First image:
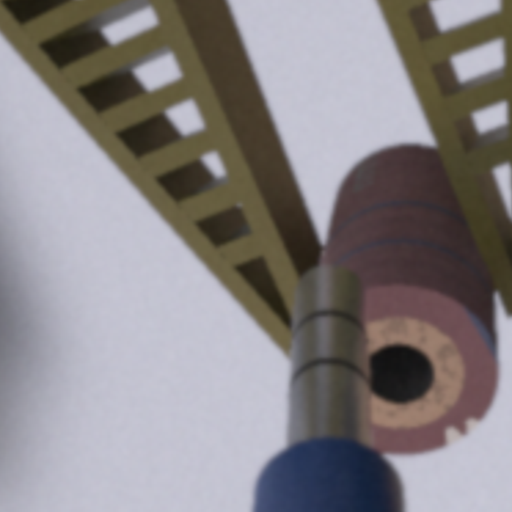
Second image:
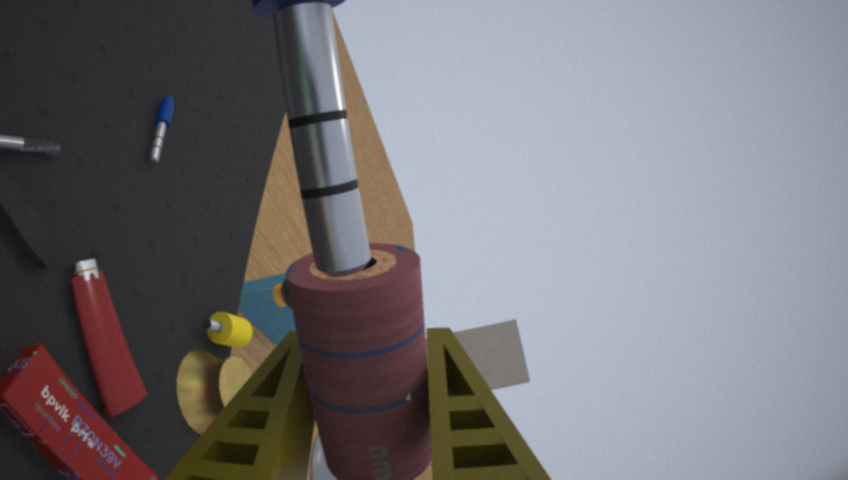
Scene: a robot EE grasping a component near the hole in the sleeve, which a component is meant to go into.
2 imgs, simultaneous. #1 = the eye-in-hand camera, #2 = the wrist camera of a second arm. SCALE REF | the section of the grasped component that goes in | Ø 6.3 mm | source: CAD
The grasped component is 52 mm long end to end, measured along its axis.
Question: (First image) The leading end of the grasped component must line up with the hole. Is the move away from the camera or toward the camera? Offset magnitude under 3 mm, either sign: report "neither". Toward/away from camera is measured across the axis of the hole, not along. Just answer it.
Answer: away
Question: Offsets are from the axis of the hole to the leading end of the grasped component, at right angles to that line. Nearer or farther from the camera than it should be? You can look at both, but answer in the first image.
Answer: nearer
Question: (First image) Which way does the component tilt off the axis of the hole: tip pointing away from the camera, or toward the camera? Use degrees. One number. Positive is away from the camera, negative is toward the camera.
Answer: +1
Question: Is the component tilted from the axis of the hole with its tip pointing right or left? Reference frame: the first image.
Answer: left
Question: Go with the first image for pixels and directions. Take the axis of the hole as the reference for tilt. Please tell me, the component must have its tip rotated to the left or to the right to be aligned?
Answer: To the right.
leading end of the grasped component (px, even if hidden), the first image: [330, 292]
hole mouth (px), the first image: [399, 374]
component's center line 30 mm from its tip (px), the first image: [329, 499]
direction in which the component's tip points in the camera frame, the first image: [-0.09, -0.51, 0.85]
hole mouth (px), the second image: [352, 263]
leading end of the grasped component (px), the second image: [344, 269]
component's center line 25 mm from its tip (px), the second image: [306, 47]
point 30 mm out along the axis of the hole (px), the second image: [333, 45]
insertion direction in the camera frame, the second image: [0.06, 0.95, 0.29]
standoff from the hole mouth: 0.4 cm
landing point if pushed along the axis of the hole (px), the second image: [348, 299]
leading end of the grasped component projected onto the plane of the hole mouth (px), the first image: [334, 273]
